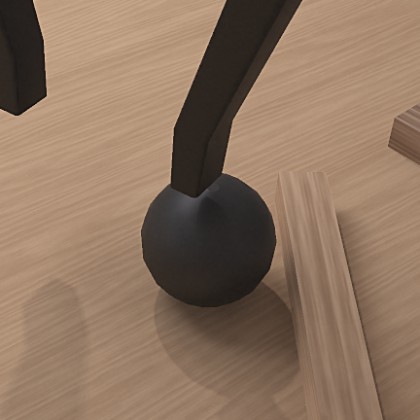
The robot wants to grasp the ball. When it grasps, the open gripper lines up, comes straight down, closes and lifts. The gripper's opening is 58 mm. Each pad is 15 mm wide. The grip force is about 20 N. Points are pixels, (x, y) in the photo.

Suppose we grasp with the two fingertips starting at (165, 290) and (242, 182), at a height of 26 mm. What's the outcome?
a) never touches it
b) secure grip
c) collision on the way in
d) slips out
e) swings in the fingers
b
